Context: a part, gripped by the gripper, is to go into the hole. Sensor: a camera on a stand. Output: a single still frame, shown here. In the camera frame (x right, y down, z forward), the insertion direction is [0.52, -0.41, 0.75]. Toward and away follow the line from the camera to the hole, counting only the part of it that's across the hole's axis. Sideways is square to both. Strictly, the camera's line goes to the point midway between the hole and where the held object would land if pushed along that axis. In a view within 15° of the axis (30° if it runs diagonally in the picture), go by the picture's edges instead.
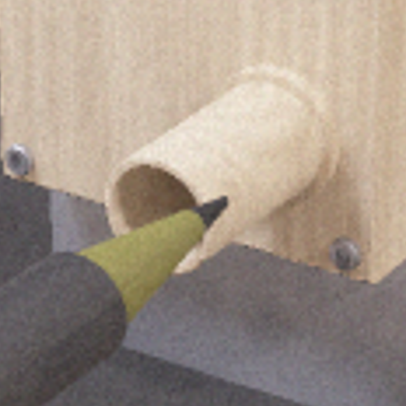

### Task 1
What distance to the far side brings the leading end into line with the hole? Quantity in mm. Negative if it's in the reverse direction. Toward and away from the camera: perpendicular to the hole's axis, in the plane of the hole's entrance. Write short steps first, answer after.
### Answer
Leading end at [225, 201], hole at [157, 216]
Gap along the axis ≈ 1.0 mm
Pushed straight in, it lands at [228, 198]
Its miss has a component of 68.1 px to the near side
Scale that way ≈ 4.4 px/mm
Offset = 68.1 / 4.4 = 15.5 mm
Answer: +15.5

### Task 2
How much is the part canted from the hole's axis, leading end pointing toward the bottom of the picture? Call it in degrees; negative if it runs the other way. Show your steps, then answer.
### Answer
Leading end at [225, 201]
50 mm back along its center line: [53, 323]
If it were straight, that would be at [53, 323]
The difference has a component of 0.0 px toward the top of the picture
At about 6.49 px/mm, that's 0.0 / 6.49 = 0.0 mm
Its rear end leans asin(0.0 / 50) = 0° that way
Answer: 0

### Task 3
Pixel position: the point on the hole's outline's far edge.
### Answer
[124, 239]

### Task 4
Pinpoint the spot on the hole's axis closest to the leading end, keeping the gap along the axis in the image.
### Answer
[154, 218]
